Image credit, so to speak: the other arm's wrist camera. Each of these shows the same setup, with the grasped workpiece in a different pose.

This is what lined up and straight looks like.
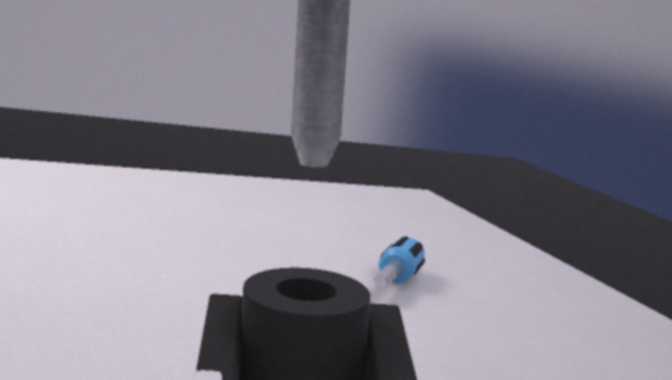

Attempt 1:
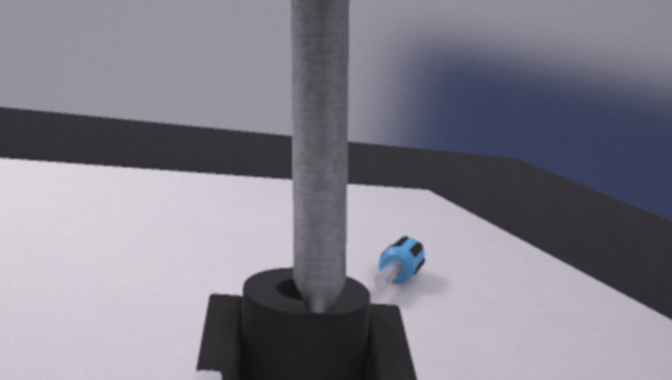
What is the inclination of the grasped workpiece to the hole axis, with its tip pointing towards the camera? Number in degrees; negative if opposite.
-4
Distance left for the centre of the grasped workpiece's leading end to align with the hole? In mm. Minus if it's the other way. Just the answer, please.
2.5
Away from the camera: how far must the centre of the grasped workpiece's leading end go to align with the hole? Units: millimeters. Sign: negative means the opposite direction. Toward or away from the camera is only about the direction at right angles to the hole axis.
10.7
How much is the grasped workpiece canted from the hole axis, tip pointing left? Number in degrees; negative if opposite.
-3
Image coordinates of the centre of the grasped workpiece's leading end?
(319, 306)

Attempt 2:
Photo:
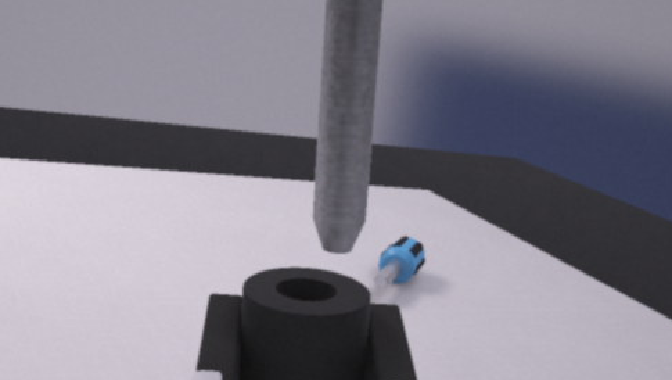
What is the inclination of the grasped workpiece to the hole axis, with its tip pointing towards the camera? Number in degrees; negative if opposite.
0
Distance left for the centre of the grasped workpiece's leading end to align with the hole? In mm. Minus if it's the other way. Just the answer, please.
4.8
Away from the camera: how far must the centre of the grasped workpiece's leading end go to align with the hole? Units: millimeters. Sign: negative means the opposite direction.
9.0
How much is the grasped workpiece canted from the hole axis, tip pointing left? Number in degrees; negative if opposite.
0
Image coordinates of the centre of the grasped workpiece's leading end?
(336, 249)

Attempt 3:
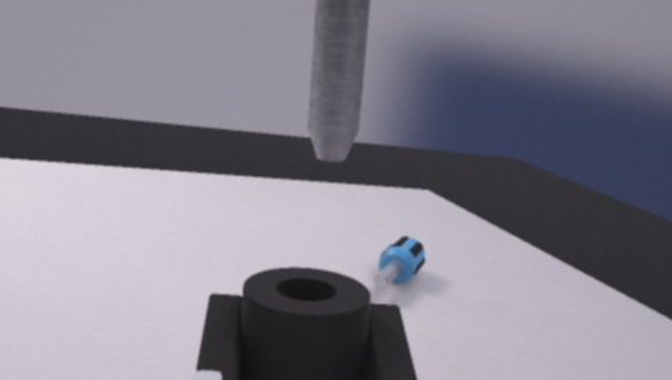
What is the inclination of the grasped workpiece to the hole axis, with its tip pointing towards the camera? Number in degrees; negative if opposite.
-4
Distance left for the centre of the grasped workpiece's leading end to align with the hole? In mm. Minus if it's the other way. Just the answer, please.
2.8
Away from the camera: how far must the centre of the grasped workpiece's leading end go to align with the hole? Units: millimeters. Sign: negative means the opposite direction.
1.7
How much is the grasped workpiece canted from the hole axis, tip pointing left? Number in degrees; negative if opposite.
1
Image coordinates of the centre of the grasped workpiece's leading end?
(331, 157)

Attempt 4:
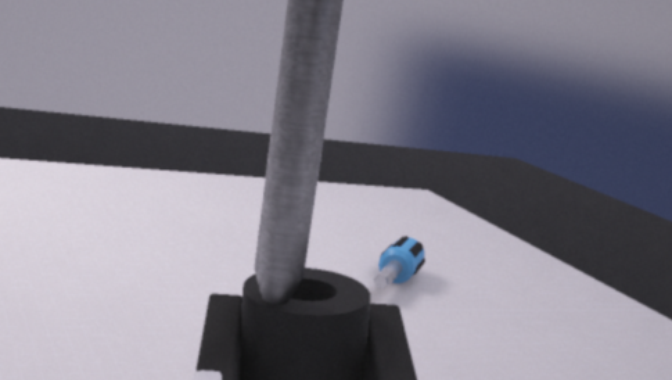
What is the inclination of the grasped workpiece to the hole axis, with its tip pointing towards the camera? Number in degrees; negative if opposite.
-1
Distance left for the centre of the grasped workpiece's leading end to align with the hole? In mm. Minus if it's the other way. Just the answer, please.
-5.3
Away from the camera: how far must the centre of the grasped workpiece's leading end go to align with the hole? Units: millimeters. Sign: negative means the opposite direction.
6.3
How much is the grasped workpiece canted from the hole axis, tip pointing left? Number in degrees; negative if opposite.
4
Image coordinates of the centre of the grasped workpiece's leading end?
(275, 298)

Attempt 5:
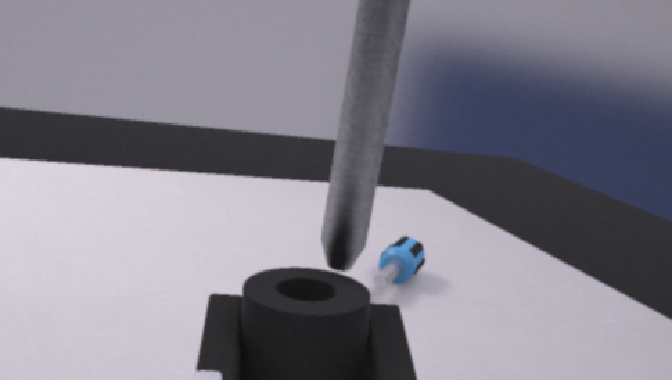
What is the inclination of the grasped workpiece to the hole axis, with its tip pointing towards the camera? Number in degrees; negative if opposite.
-6
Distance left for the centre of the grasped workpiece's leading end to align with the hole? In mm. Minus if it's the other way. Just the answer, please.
5.7
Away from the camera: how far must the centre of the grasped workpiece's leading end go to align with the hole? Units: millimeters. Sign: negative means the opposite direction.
-11.5
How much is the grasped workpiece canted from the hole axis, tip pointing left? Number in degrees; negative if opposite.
5
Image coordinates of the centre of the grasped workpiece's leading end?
(338, 265)

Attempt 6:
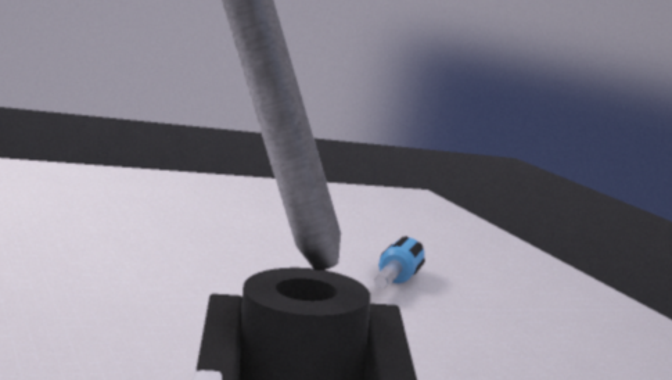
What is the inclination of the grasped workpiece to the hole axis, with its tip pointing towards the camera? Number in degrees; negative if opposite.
1
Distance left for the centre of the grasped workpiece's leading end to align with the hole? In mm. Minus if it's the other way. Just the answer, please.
3.3
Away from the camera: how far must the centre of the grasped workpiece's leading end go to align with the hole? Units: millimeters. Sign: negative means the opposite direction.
-3.5
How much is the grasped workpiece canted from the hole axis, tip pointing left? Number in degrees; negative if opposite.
-19
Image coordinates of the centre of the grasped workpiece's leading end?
(326, 265)

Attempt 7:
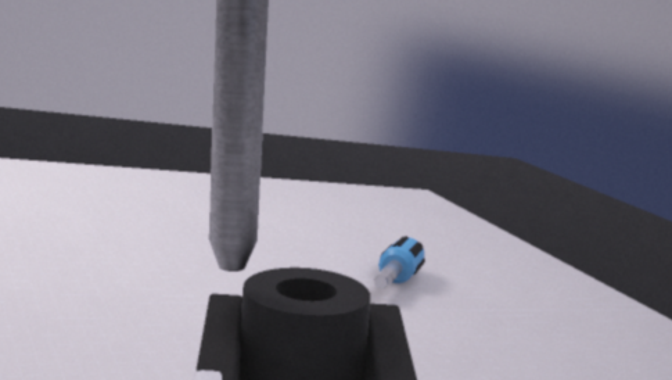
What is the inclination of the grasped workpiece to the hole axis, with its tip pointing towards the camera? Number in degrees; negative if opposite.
0
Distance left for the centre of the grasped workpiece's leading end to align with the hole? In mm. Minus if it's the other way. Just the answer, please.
-13.5
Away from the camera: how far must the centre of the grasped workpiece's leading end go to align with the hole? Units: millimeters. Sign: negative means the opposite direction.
1.8
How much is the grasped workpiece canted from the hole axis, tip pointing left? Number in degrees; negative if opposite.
0
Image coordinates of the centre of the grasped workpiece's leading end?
(231, 267)
